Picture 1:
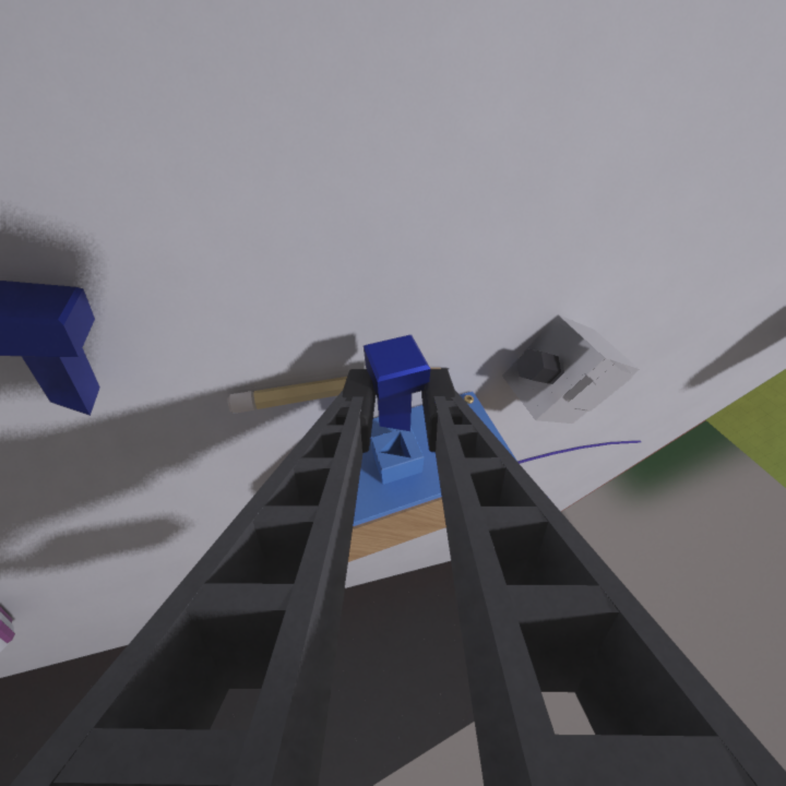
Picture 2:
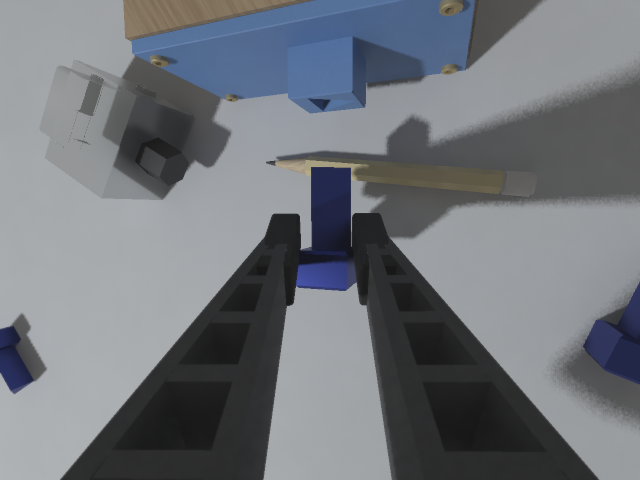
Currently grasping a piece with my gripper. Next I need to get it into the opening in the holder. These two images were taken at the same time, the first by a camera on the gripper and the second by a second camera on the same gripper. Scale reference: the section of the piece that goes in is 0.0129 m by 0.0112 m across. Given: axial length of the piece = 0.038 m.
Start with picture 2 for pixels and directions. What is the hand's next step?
It's lined up and straight, so push it straight in.
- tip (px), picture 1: (396, 421)
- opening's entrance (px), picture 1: (396, 446)
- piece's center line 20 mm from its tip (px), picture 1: (396, 390)
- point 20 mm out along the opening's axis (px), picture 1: (396, 422)
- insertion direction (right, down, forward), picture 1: [0.02, 0.64, 0.77]
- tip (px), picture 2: (328, 168)
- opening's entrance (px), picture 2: (328, 103)
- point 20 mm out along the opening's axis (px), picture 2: (329, 167)
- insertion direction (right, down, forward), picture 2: [-0.01, -1.00, -0.09]
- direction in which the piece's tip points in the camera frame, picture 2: [-0.01, -1.00, -0.08]
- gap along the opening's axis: 0.0204 m
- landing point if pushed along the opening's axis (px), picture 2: (328, 103)
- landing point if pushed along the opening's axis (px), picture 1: (397, 446)
